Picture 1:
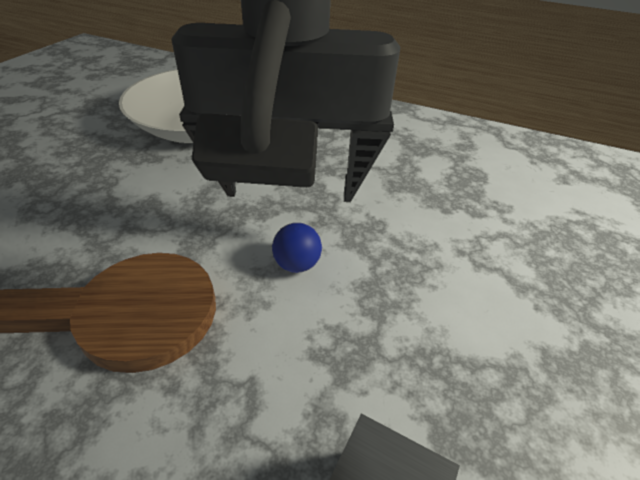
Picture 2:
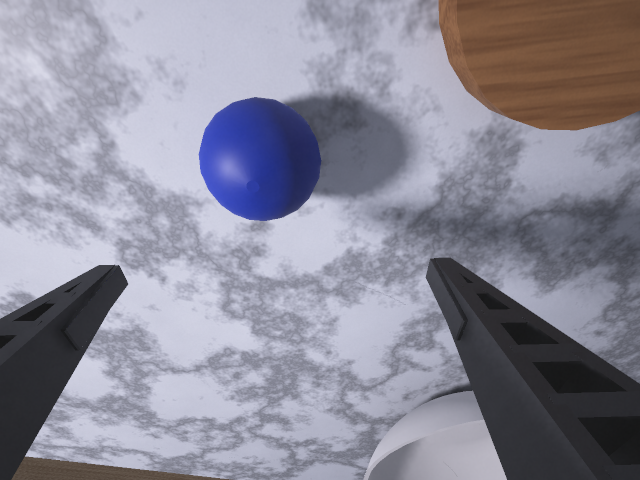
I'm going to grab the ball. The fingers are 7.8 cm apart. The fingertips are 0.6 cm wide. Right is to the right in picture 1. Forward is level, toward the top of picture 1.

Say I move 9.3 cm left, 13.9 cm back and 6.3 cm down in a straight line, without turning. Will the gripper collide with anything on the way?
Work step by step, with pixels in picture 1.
Path of the gripper's tip: [289, 196] to [117, 425]
Height above the table: 5.4 cm to -0.9 cm
After 11.3 cm, a finger hits the paddle at [129, 322].
Answer: Yes
